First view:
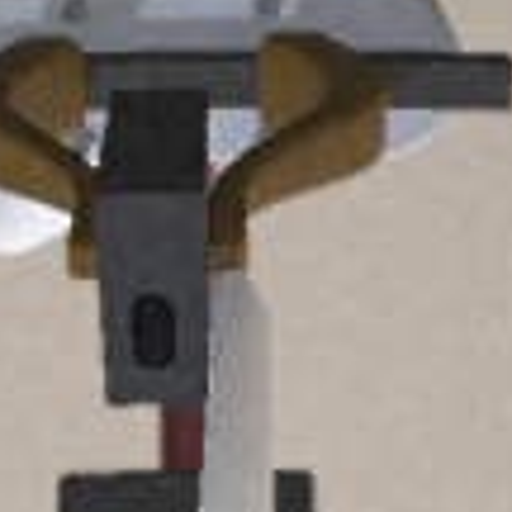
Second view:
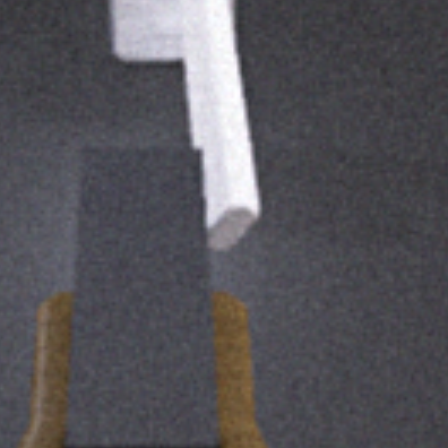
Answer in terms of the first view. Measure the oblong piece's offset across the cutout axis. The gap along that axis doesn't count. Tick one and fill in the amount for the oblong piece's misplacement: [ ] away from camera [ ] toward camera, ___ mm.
Toward camera, 5.8 mm
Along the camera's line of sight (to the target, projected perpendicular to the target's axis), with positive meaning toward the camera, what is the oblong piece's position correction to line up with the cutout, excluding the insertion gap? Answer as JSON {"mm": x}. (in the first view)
{"mm": -5.8}
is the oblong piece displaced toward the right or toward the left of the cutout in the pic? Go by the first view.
toward the right
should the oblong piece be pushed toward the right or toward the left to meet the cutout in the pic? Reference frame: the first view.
toward the left
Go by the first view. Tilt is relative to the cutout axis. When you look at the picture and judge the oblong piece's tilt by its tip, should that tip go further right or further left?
The tip should go further left.
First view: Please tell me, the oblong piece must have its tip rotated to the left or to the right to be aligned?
To the left.
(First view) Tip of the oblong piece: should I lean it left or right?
Left.
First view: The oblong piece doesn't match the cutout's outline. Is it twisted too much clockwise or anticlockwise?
anticlockwise
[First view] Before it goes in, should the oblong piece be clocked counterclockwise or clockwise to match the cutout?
clockwise
